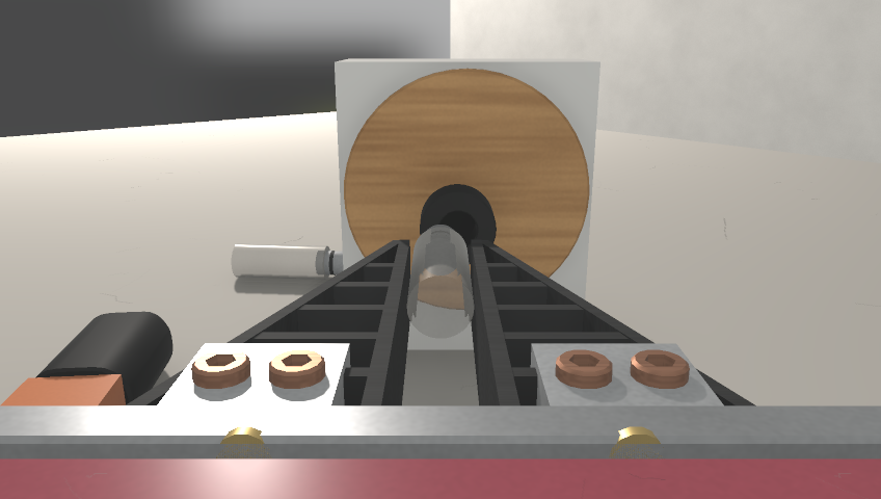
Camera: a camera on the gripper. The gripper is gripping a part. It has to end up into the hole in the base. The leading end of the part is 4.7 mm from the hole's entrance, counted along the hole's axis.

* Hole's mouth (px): [458, 230]
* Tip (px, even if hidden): [440, 241]
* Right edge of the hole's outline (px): [477, 229]
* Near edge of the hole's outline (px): [457, 211]
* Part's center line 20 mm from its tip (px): [440, 269]
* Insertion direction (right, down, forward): [0.00, -0.29, 0.96]
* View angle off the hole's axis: 15°
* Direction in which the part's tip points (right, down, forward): [0.00, -0.29, 0.96]
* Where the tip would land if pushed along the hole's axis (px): [440, 236]
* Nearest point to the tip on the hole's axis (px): [458, 235]
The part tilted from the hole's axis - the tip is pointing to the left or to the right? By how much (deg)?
0°
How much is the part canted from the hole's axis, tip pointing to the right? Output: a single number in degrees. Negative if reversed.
0
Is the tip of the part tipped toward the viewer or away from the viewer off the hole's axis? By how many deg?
0°
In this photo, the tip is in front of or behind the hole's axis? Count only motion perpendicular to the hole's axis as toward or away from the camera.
Behind
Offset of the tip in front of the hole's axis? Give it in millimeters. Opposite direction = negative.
-1
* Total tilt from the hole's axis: 0°
